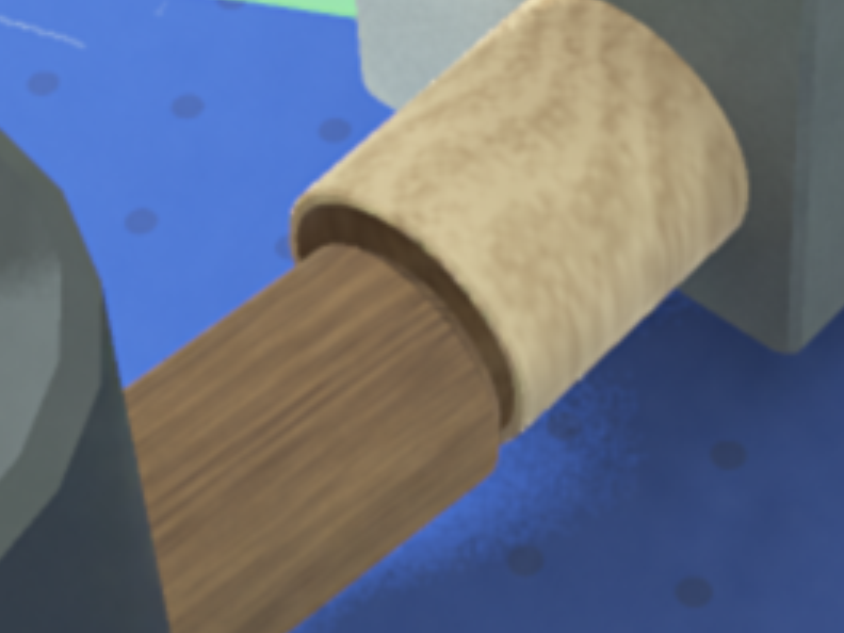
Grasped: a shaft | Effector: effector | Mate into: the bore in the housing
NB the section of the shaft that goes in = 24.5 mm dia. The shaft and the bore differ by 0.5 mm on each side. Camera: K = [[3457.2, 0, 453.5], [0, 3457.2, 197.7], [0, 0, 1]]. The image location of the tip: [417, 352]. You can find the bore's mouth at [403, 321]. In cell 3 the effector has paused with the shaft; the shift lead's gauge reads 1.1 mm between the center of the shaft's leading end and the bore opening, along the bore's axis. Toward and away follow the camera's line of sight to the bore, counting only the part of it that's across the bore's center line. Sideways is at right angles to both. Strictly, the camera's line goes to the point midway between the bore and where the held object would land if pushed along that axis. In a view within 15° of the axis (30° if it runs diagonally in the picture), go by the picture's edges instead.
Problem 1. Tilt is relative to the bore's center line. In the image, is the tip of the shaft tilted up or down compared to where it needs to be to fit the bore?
down
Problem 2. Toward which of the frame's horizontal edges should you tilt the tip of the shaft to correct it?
Toward the top edge
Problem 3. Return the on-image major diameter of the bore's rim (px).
293 px
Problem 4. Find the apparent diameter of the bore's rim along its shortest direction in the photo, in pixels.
126 px
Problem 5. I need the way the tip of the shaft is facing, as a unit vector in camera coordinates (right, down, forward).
[0.72, -0.52, 0.46]
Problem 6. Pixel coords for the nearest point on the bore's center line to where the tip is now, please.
[395, 328]
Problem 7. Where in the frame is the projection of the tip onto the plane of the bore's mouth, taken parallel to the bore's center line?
[425, 345]
